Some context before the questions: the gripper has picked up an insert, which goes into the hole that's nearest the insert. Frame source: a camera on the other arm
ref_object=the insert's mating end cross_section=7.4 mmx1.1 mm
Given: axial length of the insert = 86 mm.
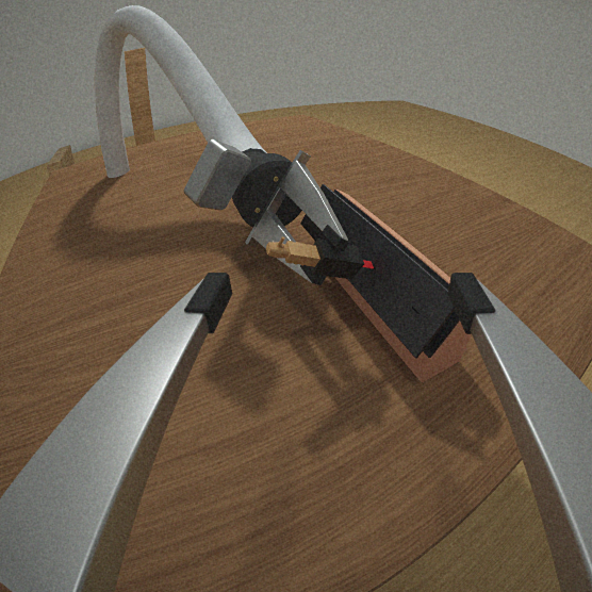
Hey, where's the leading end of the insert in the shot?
(372, 265)

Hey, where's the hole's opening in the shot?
(372, 267)

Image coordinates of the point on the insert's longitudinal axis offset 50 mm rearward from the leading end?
(316, 256)

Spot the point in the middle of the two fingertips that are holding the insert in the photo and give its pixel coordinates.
(330, 262)

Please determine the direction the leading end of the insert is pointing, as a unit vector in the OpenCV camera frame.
[0.81, 0.14, 0.56]

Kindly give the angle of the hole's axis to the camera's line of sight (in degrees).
44°

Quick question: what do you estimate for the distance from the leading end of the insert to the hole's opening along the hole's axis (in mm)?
0.5 mm

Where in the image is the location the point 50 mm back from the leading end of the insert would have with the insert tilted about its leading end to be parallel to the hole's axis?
(322, 250)

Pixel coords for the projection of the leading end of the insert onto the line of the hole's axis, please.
(372, 267)

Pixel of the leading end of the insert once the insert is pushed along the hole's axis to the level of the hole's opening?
(372, 265)

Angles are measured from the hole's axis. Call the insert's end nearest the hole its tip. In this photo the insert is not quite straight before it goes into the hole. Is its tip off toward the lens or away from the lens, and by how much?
Toward the lens, 6°

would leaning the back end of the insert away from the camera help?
no

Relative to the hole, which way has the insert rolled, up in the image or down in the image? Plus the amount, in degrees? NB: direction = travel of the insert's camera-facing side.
Can't tell exactly from this view: somewhere between 1° down and 37° down. A closer look or another angle would help.

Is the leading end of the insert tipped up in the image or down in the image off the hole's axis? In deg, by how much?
Up, 6°

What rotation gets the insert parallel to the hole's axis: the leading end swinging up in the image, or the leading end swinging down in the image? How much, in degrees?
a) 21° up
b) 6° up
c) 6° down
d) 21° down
c

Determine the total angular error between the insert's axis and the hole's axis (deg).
9°

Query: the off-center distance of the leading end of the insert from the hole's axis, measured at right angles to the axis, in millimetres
1.4 mm
